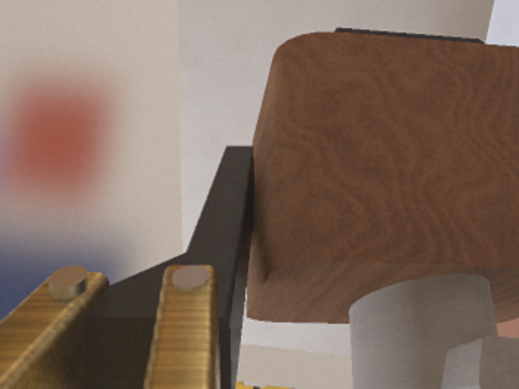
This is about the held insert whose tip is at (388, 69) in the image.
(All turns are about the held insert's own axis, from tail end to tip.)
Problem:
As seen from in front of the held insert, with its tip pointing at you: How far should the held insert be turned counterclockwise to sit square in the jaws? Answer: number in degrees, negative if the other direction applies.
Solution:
-8.3

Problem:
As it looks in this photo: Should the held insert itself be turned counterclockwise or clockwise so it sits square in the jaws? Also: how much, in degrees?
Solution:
counterclockwise, 8.3°

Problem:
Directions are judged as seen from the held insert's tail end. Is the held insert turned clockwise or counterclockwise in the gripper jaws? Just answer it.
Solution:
clockwise
